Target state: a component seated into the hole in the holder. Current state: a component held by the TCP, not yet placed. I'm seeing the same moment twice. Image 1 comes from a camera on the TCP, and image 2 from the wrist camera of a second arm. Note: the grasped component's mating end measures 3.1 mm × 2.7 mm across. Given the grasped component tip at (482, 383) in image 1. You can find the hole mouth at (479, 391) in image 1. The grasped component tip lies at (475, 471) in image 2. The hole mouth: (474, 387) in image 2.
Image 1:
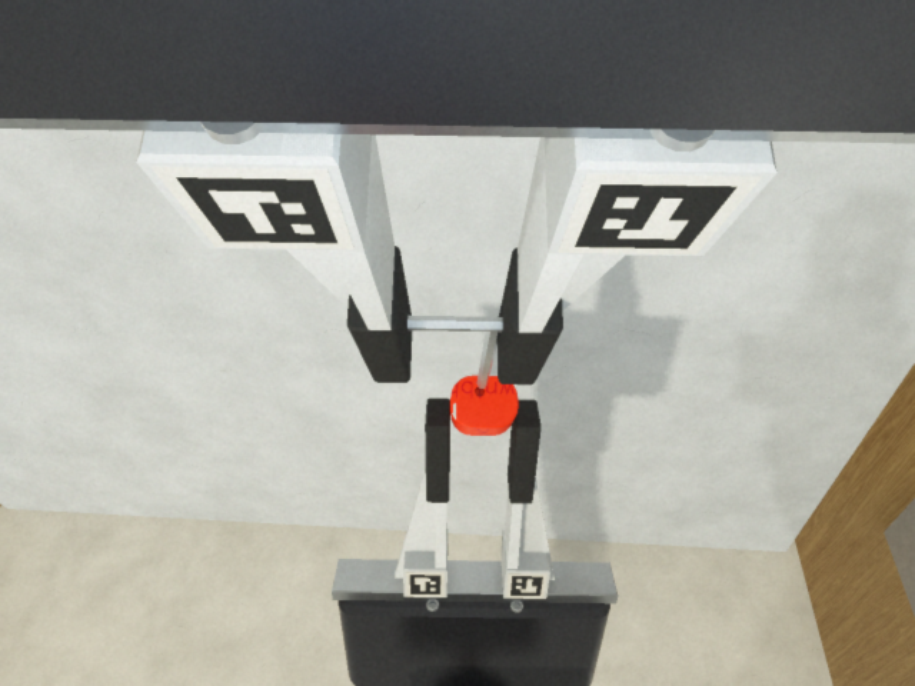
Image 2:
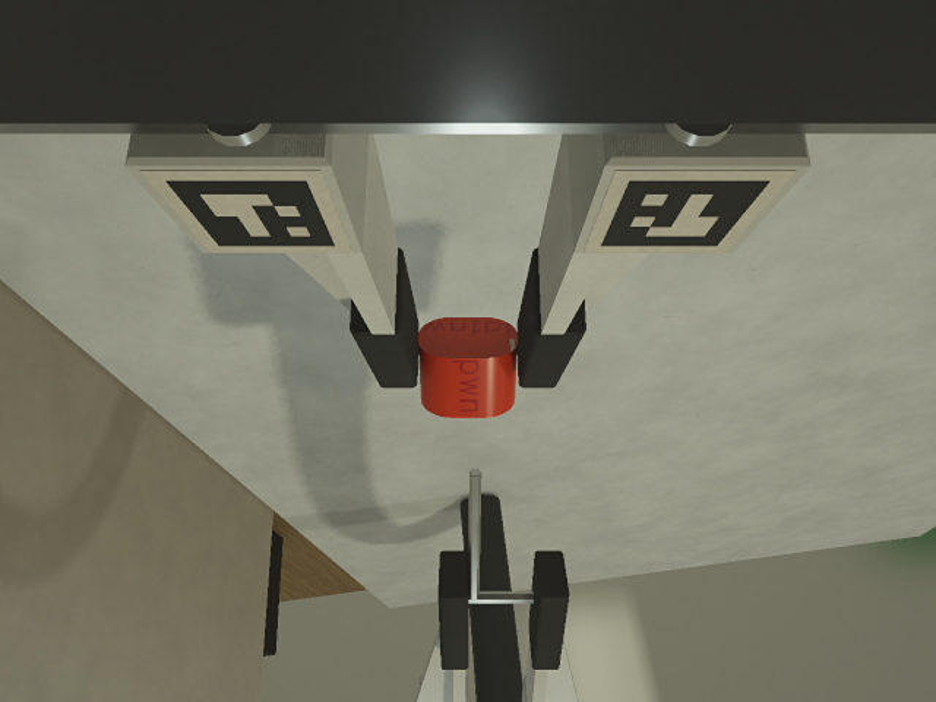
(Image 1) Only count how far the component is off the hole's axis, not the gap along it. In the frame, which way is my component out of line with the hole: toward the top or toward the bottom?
bottom
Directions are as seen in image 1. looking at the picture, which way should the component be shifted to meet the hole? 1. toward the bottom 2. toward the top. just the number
2
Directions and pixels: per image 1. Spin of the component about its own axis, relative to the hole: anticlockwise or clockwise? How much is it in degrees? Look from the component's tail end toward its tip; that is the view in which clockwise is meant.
Can't tell exactly from this view: somewhere between 7 degrees clockwise and 28 degrees anticlockwise. A closer look or another angle would help.
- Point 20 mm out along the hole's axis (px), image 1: (482, 375)
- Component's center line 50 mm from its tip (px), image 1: (494, 324)
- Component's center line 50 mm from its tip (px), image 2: (473, 597)
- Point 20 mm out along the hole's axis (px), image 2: (473, 451)
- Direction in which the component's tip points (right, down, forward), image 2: [0.00, -0.84, -0.54]
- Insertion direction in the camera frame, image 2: [0.00, -0.84, -0.54]
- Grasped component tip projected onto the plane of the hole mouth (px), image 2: (476, 396)
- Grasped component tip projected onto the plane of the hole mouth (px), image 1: (478, 401)
